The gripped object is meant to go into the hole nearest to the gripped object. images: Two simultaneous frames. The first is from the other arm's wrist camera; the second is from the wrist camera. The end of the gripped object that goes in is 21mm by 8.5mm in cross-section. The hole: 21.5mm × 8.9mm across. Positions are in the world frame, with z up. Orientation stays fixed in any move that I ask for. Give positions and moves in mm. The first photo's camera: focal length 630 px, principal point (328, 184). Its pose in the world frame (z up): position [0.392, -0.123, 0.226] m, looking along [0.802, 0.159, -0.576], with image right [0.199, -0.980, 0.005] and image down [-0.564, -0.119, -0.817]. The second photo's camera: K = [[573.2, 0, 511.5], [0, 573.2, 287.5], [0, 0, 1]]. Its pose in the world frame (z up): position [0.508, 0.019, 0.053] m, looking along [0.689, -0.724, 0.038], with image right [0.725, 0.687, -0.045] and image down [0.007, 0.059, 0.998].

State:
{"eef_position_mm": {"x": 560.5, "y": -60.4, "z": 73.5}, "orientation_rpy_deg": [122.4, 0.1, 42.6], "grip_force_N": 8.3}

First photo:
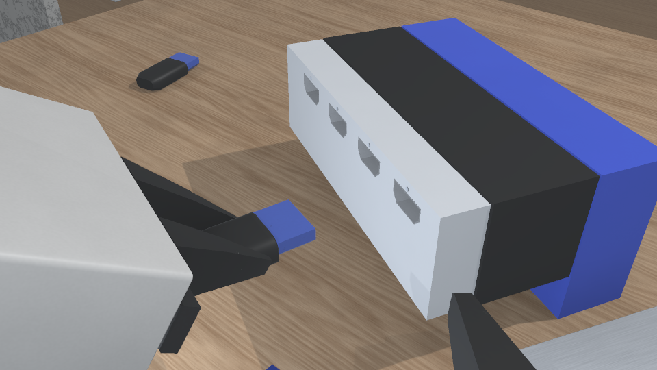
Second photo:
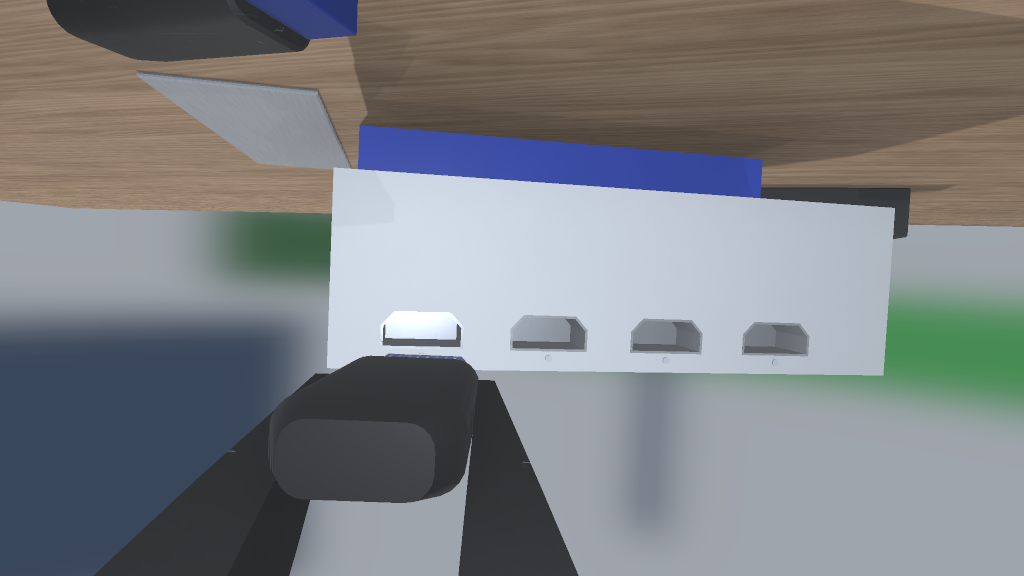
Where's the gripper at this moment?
{"x": 560.5, "y": -60.4, "z": 73.5}
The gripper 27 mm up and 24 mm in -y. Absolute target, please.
{"x": 560.5, "y": -84.4, "z": 100.5}
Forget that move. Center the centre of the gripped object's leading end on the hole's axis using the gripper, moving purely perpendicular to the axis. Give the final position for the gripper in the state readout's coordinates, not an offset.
{"x": 560.8, "y": -60.2, "z": 69.6}
